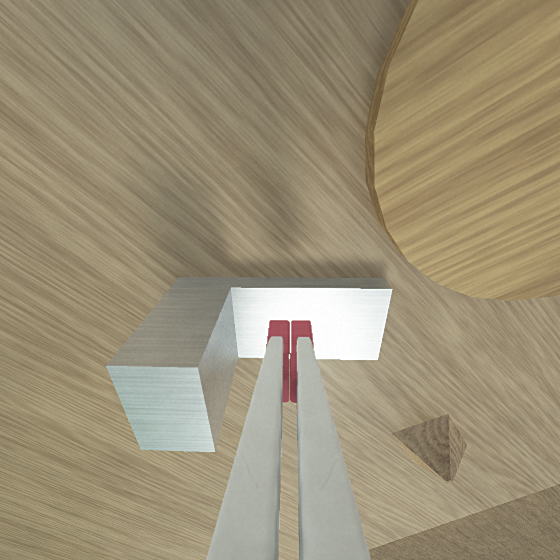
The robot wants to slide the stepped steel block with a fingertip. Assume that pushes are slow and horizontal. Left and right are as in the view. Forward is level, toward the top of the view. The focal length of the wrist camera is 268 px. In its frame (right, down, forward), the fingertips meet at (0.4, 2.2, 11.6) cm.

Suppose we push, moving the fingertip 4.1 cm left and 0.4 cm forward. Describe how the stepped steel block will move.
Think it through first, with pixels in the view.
The push goes from (290, 330) to (194, 321).
In the view, it goes mostly left.
The center of mass is at (234, 340). Projected to the push's height, it's at (230, 353).
The push's line passes above the center of mass.
Pushing left, above the center of mass, turns it counterclockwise.
Answer: It slides, and turns counterclockwise by about 15° (seen from above).
